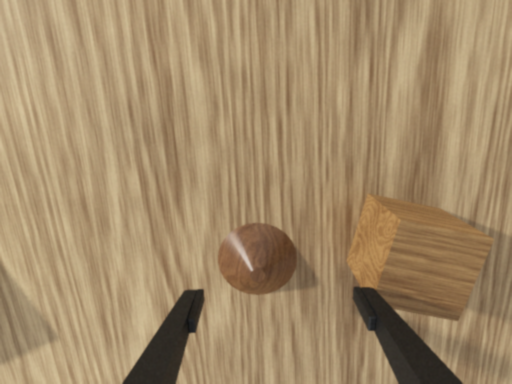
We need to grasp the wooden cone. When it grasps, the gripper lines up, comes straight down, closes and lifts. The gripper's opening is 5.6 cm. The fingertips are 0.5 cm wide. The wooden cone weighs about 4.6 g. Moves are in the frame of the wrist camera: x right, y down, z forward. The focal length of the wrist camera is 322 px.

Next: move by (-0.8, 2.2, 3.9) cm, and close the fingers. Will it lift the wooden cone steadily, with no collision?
No

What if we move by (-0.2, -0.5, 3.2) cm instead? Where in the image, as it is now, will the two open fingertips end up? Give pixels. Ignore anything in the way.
(210, 263) and (328, 261)

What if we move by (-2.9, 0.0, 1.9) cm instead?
(145, 280) and (273, 278)
